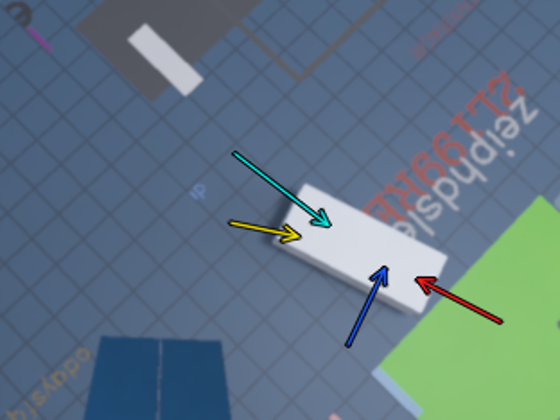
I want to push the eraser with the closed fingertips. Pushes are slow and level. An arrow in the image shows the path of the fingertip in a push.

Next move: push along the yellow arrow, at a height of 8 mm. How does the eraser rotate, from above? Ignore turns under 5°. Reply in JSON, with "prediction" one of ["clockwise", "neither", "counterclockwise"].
{"prediction": "neither"}
